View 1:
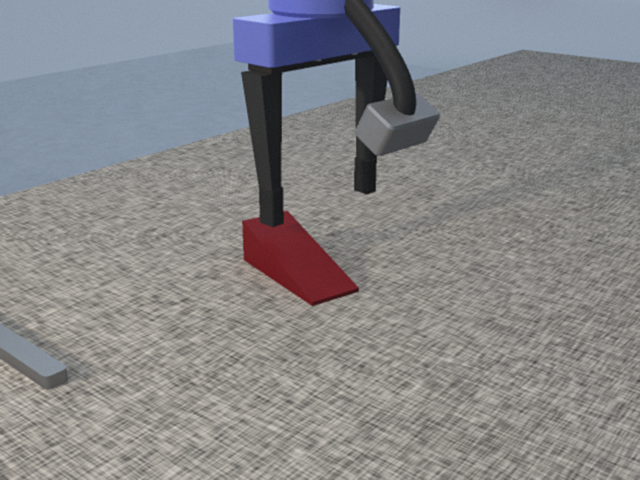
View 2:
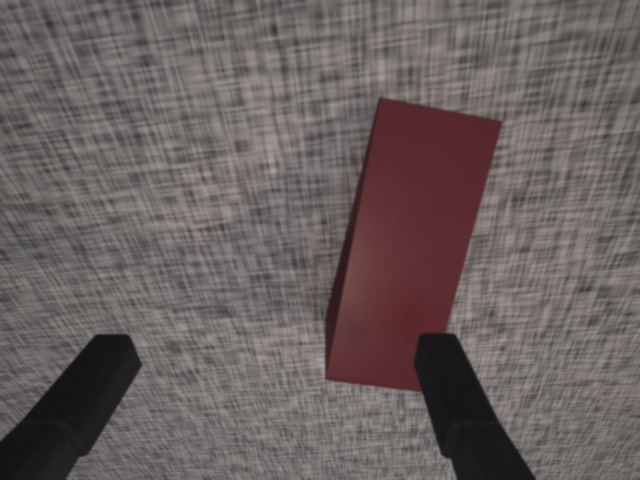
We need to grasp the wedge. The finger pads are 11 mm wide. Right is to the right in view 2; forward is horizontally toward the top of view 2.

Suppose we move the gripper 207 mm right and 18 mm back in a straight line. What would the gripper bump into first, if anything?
Nothing
